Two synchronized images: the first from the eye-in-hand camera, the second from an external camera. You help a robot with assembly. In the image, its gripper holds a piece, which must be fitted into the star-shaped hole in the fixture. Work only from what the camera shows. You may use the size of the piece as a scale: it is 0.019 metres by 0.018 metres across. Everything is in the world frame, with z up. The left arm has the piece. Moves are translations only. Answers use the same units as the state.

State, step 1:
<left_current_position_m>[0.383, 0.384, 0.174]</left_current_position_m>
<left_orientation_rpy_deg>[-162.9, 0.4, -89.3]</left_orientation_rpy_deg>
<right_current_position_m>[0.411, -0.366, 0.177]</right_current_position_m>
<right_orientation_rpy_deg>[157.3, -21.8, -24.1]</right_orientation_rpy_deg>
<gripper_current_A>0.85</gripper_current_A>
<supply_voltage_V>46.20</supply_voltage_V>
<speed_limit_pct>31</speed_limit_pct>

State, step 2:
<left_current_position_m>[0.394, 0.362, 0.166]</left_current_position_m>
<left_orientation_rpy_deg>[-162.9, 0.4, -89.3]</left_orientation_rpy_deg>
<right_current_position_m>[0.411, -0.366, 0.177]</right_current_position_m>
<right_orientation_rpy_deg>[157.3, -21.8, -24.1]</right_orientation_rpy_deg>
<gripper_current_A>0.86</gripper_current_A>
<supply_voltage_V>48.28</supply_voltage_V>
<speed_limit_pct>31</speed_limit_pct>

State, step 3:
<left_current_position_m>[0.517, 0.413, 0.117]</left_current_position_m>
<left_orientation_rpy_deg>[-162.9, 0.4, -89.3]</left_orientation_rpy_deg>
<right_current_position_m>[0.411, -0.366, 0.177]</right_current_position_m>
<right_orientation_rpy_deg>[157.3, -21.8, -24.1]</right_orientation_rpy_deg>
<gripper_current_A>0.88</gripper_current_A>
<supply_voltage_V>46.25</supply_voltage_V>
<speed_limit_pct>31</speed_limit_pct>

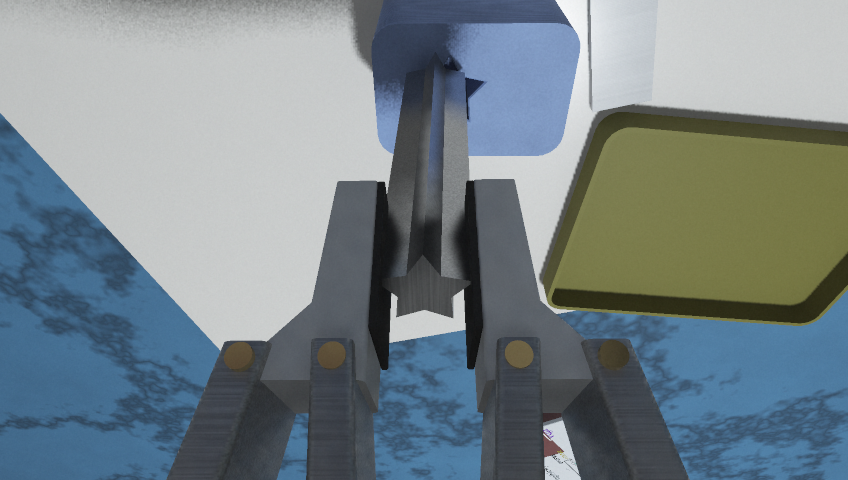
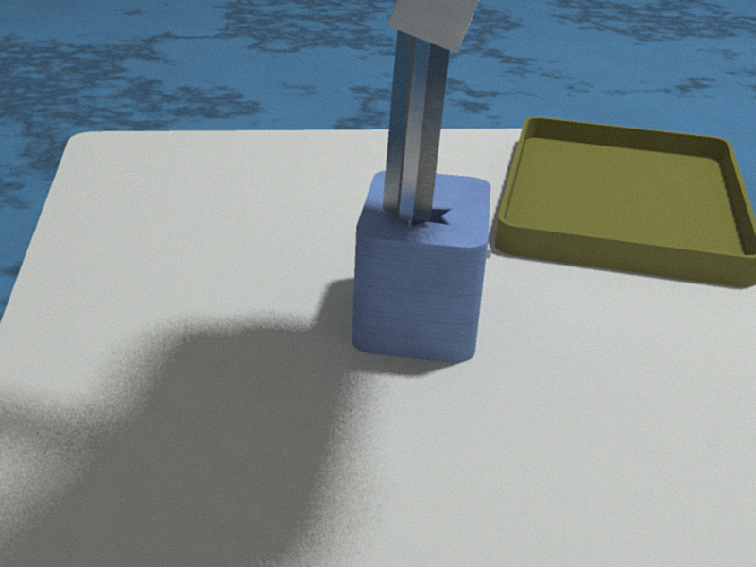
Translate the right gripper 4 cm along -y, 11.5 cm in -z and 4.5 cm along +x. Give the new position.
[0.456, -0.406, 0.062]
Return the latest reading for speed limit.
31%
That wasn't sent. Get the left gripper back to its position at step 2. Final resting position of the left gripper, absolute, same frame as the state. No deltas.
[0.394, 0.362, 0.166]
